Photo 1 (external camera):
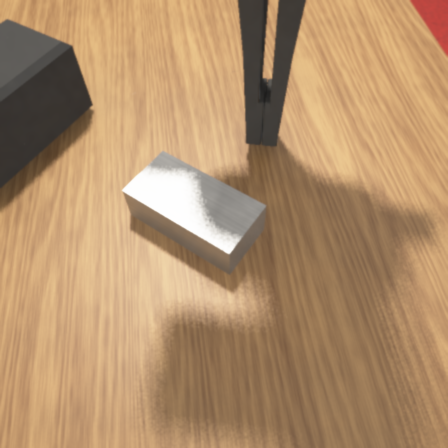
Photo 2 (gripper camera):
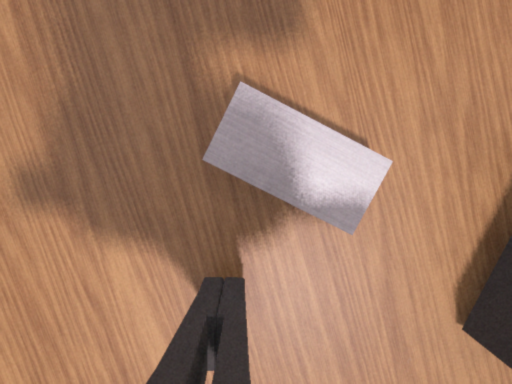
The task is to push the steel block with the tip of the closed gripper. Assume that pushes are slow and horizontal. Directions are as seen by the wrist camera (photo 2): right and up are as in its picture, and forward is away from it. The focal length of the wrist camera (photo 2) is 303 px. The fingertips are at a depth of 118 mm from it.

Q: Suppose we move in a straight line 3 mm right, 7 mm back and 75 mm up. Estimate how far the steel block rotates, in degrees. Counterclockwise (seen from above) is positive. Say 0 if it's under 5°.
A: -43

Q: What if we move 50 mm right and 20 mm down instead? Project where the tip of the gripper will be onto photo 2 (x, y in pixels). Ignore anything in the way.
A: (351, 352)

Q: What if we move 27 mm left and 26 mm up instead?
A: (154, 233)
